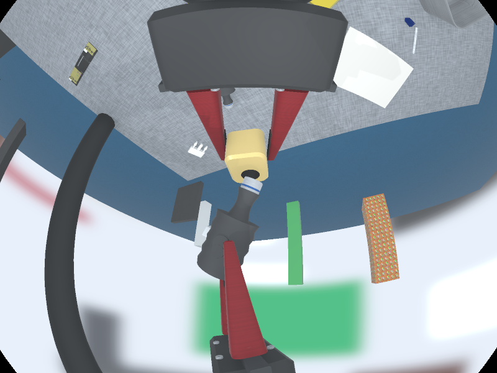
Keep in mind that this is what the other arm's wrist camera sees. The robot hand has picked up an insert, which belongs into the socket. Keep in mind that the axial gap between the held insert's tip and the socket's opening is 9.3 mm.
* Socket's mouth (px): (250, 175)
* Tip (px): (254, 180)
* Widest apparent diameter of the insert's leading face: 18 px
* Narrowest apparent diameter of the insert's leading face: 2 px
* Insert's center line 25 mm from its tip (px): (240, 211)
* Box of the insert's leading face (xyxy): [245, 176, 262, 183]
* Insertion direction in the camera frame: [0.00, -0.86, 0.51]
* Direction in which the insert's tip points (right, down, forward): [0.39, -0.92, 0.07]
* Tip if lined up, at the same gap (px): (250, 184)
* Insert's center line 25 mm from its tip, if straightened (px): (254, 211)
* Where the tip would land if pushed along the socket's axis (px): (253, 170)
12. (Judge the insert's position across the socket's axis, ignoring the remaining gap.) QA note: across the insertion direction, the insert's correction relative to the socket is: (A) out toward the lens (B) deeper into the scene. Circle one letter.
B
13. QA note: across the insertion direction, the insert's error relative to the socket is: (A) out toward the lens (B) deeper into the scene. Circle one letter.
A
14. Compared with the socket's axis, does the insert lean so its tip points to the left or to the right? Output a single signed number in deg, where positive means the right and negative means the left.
24
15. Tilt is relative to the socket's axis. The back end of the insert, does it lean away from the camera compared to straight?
Yes
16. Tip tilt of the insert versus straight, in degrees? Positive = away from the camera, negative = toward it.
-25°
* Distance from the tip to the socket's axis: 7.3 mm
